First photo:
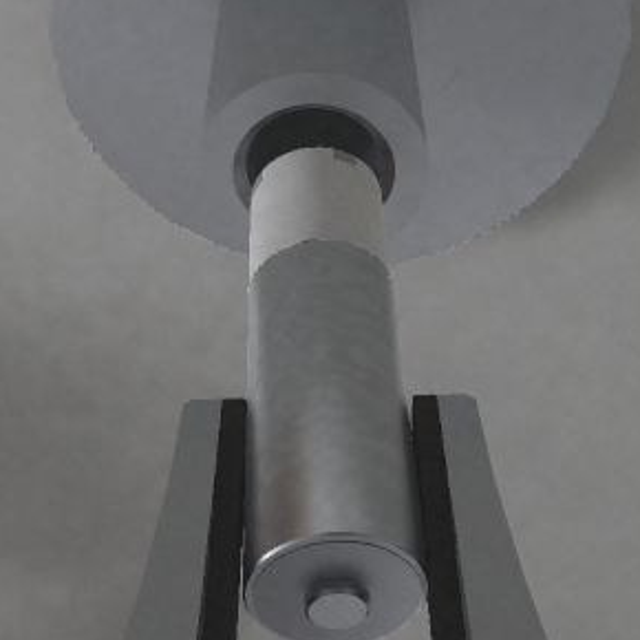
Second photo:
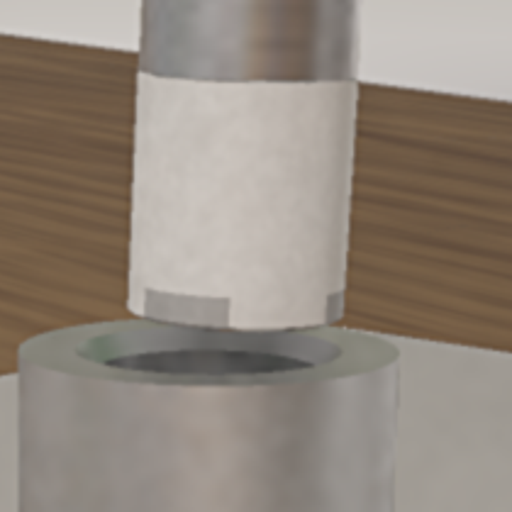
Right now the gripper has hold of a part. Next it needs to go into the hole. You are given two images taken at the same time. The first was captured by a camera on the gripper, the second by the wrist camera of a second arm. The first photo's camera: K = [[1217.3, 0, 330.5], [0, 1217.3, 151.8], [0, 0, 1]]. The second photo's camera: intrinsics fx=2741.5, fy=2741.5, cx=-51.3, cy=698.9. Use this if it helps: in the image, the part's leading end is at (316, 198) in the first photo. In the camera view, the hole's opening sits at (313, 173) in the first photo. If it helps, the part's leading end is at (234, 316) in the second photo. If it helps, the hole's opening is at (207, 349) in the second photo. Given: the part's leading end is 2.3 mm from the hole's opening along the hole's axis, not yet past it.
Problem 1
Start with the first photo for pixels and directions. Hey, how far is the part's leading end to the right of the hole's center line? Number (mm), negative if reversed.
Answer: 0.2
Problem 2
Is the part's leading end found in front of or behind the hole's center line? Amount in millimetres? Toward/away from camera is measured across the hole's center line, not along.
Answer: 1.8 mm behind
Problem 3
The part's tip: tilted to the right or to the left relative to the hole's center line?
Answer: Left
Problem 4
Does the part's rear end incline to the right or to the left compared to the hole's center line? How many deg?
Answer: 2 deg right
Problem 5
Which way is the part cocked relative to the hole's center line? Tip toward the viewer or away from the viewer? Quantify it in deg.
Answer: 1 deg toward
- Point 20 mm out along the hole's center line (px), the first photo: (314, 291)
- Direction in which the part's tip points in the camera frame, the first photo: [-0.04, -0.57, 0.82]
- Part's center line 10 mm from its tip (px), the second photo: (242, 165)
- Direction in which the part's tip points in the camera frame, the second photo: [-0.02, 0.96, 0.29]
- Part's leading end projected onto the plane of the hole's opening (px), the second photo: (234, 351)
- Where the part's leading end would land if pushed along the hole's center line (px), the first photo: (316, 186)
